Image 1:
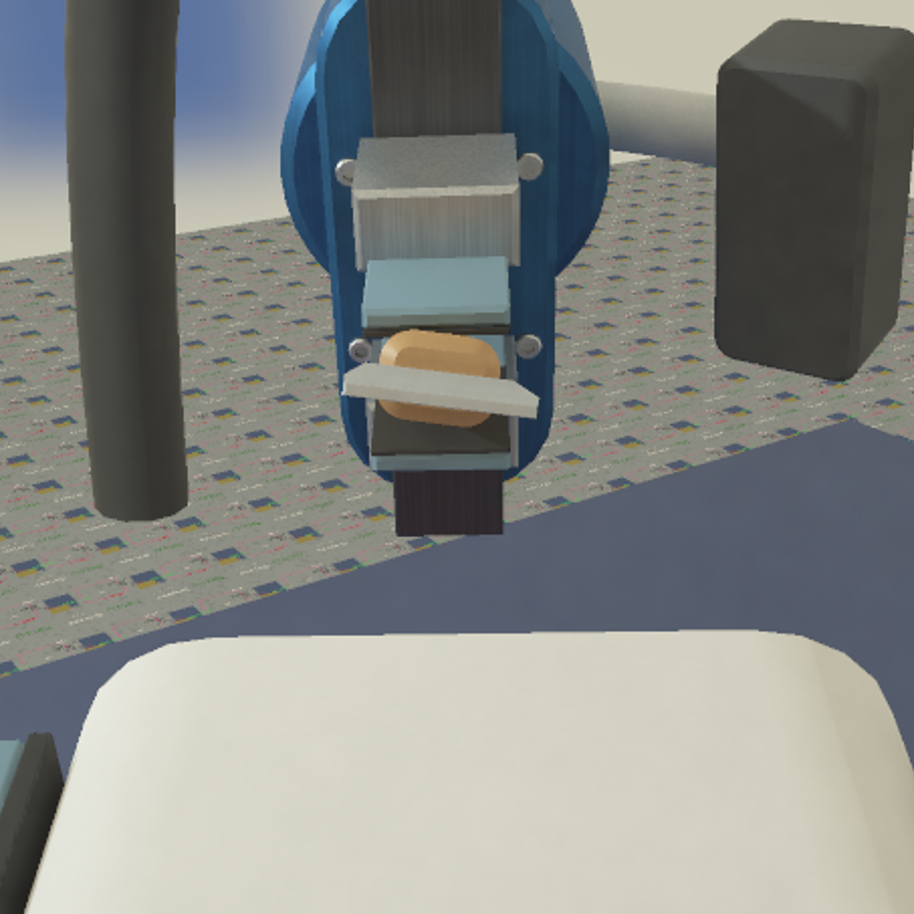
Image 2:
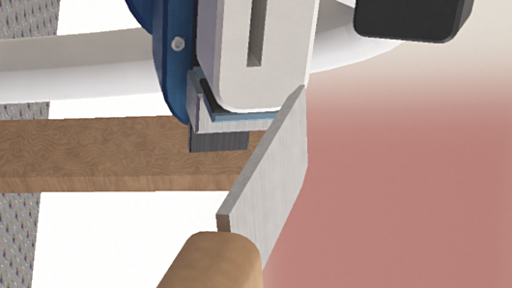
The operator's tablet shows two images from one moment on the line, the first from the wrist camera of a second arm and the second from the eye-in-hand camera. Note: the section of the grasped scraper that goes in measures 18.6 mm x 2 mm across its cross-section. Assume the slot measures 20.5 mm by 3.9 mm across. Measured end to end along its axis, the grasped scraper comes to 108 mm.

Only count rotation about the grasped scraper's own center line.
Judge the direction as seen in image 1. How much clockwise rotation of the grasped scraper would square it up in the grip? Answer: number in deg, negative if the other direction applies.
-9.3

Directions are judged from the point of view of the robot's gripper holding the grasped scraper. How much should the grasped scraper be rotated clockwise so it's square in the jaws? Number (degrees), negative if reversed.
+9.3

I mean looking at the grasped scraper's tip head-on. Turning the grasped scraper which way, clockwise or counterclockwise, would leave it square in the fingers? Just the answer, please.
Counterclockwise

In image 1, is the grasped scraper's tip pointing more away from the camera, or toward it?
Toward

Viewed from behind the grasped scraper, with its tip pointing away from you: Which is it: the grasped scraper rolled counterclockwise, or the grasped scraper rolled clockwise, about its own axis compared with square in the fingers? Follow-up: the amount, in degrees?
9.3 degrees counterclockwise
